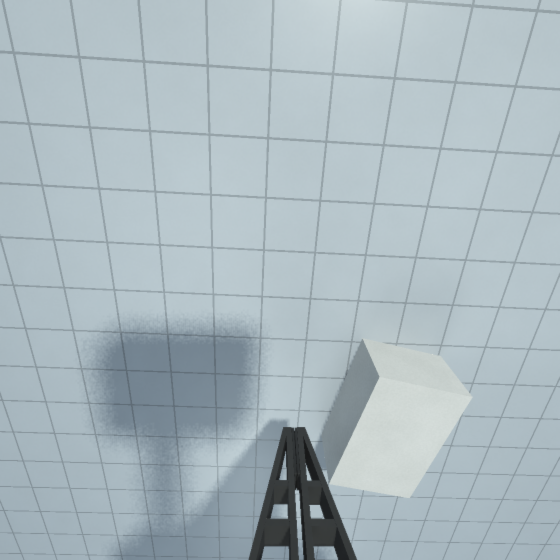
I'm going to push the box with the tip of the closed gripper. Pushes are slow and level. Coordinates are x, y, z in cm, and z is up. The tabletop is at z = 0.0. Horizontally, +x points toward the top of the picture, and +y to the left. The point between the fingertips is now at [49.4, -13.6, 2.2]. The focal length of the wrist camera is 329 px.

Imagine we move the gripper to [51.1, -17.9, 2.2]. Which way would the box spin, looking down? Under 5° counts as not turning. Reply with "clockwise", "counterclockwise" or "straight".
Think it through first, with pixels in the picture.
The push goes from [293, 434] to [398, 402].
In the picture, it goes mostly right.
The center of mass is at [386, 418]. Projected to the push's height, it's at [392, 434].
The push's line passes above the center of mass.
Pushing right, above the center of mass, turns it clockwise.
Answer: clockwise
